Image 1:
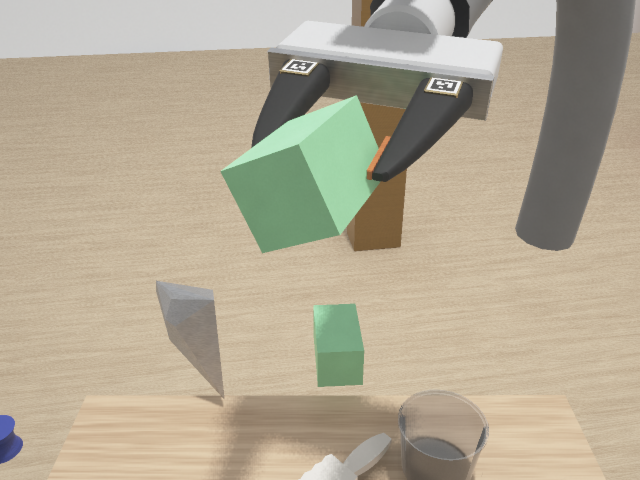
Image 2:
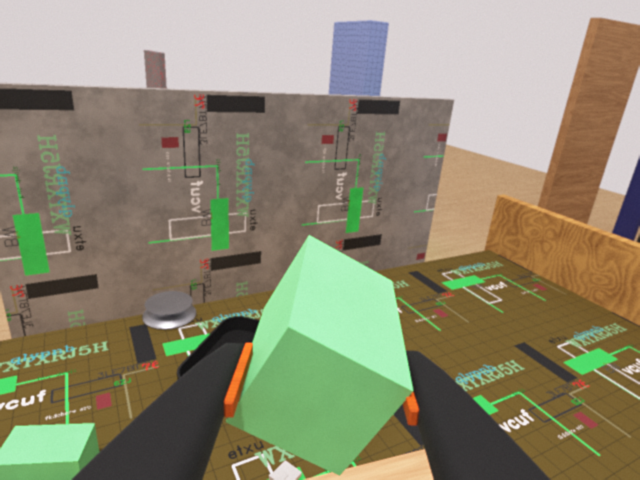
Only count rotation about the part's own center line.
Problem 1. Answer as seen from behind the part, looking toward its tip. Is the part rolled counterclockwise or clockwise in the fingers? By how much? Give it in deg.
28° clockwise
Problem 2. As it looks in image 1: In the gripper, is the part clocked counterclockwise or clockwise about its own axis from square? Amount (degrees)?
28° counterclockwise
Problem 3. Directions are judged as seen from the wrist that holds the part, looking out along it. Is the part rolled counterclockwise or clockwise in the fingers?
clockwise
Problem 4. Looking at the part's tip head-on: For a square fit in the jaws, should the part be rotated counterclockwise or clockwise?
clockwise
